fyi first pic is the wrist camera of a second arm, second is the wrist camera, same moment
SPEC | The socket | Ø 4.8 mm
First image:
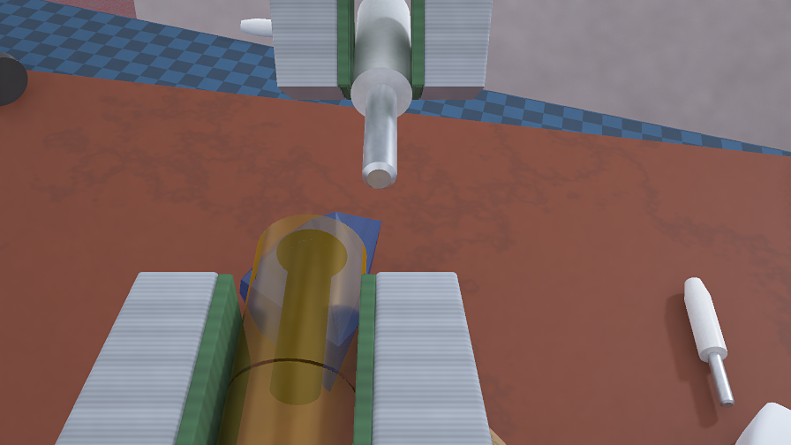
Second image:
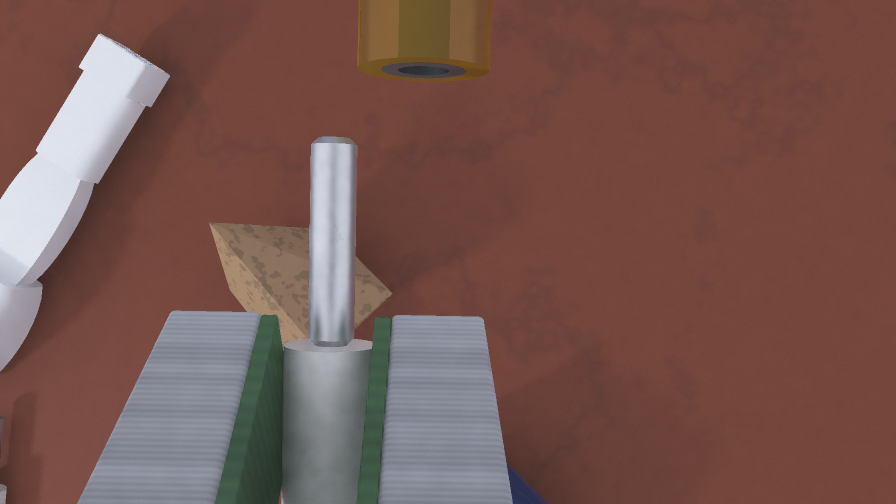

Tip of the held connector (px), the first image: (379, 179)
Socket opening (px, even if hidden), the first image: (311, 255)
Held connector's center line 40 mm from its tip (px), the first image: (383, 19)
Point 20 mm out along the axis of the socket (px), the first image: (324, 149)
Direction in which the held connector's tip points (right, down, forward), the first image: [0.00, 0.66, -0.75]
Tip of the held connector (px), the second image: (334, 138)
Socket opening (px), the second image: (423, 70)
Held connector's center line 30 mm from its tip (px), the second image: (329, 480)
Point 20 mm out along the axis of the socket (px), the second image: (419, 285)
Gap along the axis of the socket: 7.0 mm
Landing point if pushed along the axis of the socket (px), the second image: (335, 57)
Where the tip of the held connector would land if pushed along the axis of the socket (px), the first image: (378, 219)

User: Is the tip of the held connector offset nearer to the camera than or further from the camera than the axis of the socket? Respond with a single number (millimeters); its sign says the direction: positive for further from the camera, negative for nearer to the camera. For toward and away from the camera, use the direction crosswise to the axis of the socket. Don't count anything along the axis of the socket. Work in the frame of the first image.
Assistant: -6.1

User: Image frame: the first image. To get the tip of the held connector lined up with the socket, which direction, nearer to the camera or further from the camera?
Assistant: Further

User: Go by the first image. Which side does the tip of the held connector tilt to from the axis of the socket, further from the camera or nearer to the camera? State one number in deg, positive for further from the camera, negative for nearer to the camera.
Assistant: 0

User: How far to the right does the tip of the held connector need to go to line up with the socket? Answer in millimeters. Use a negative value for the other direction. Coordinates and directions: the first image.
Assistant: -6.9

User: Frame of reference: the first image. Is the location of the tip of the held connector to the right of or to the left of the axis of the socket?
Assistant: Right

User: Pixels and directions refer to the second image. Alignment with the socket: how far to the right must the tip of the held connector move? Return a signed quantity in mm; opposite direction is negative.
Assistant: 7.9

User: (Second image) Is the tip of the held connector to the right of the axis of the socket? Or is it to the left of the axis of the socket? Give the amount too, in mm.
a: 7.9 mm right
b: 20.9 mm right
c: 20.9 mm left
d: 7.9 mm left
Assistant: d
